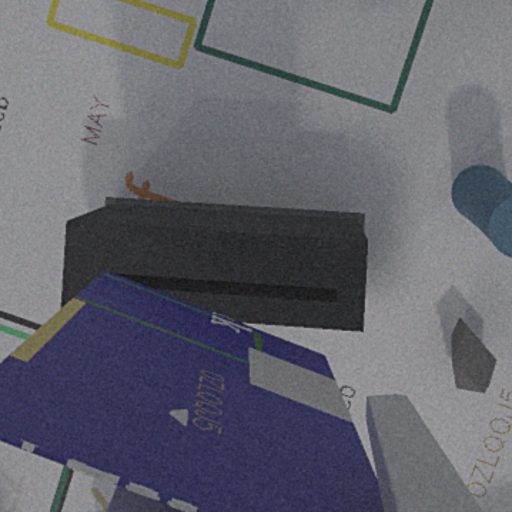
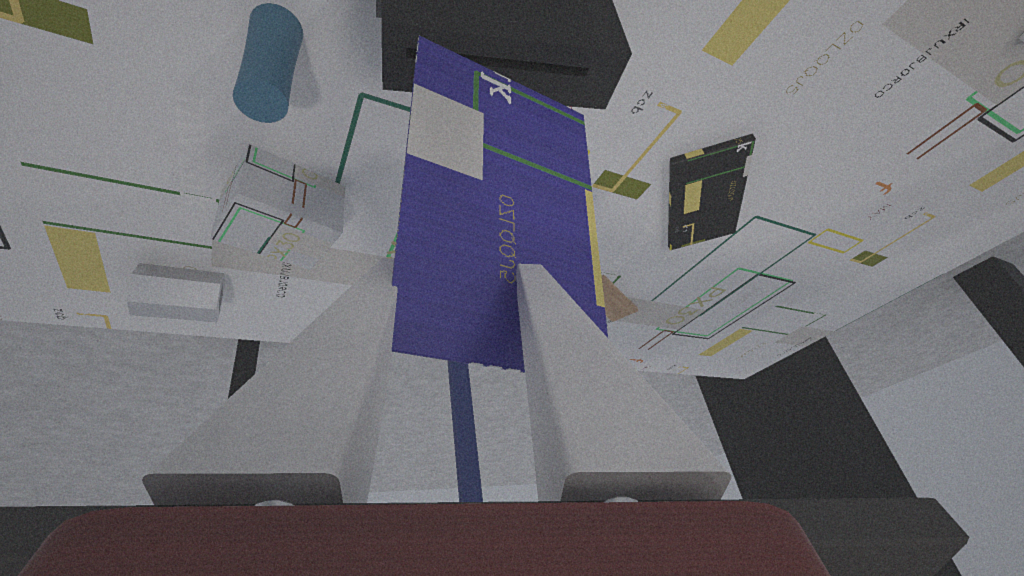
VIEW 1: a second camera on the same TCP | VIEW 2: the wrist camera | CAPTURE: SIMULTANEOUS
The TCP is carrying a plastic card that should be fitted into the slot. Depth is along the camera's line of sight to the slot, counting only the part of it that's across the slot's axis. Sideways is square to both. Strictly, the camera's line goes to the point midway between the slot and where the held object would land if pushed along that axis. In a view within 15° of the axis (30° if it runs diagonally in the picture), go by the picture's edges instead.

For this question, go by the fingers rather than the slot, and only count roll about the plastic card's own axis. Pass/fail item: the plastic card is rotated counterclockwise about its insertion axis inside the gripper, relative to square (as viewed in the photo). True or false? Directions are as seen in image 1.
False
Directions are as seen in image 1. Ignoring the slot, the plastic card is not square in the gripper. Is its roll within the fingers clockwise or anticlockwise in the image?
Clockwise
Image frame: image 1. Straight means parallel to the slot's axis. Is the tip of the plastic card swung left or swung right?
It's swung left.
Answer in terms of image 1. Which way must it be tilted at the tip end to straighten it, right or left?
right
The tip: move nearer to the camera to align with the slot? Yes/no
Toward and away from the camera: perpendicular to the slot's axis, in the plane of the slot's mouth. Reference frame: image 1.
Yes
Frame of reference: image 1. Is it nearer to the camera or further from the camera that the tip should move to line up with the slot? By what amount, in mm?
Nearer, 3 mm
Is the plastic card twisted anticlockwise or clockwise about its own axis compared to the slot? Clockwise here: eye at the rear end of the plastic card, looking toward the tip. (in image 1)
Clockwise
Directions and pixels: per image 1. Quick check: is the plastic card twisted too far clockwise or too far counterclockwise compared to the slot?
clockwise
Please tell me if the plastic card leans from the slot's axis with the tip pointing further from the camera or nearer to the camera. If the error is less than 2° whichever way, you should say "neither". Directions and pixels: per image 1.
Further
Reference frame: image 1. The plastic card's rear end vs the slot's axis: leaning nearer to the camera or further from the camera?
Nearer
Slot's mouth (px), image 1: [222, 287]
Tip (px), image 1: [214, 314]
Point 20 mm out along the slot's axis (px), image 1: [209, 309]
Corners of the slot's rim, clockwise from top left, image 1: [109, 273], [337, 289], [336, 302], [109, 286]
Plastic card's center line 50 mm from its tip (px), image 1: [203, 389]
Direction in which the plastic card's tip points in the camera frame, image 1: [-0.04, 0.07, 1.00]
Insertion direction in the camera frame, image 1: [0.07, 0.03, 1.00]
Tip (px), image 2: [508, 79]
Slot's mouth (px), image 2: [501, 63]
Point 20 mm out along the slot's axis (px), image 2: [509, 109]
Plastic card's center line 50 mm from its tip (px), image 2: [510, 225]
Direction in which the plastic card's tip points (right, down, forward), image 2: [-0.01, -0.89, 0.45]
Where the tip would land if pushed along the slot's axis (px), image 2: [503, 53]
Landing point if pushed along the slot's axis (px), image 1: [221, 301]
